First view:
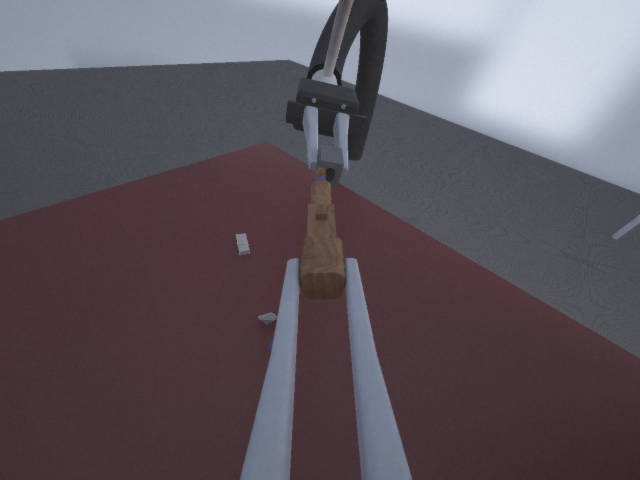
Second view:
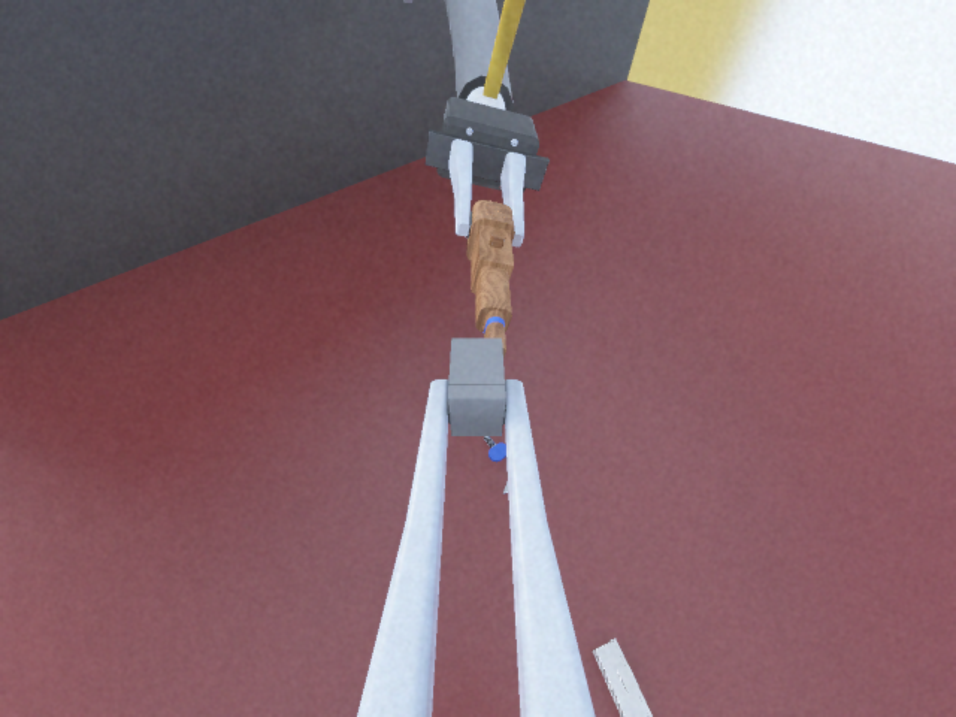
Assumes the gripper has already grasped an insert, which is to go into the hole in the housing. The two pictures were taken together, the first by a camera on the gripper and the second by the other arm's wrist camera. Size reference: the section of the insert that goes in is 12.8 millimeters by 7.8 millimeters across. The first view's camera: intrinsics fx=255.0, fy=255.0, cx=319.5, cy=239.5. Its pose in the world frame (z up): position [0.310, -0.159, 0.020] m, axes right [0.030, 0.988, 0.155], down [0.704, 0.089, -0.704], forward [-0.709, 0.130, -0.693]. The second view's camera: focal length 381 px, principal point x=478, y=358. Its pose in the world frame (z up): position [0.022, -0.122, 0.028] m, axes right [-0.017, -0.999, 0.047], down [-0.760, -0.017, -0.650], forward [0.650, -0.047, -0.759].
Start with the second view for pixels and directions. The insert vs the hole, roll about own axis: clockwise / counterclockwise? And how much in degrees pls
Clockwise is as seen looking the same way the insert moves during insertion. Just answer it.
Counterclockwise, 12°
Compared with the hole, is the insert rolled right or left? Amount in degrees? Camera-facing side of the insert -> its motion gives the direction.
Right, 12°
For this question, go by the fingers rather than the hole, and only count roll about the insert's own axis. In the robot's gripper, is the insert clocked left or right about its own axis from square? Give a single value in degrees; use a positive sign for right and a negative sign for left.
0
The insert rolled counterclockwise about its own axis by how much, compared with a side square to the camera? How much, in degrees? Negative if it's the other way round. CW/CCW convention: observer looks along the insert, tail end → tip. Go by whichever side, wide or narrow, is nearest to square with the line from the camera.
16
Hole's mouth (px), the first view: x=329, y=175
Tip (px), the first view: x=320, y=174
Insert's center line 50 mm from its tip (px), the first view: x=321, y=213
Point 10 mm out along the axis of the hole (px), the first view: x=329, y=182
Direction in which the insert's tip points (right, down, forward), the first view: [-0.01, -0.73, 0.69]
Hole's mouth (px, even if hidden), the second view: x=476, y=360
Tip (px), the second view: x=495, y=356
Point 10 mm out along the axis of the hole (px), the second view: x=476, y=342
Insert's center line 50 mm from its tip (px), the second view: x=491, y=282
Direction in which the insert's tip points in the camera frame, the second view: [0.00, 0.74, -0.68]
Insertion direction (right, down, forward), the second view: [0.00, 0.74, -0.68]
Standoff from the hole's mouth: 1.4 mm
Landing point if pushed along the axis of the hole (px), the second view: x=495, y=358
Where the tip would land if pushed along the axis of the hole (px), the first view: x=320, y=173
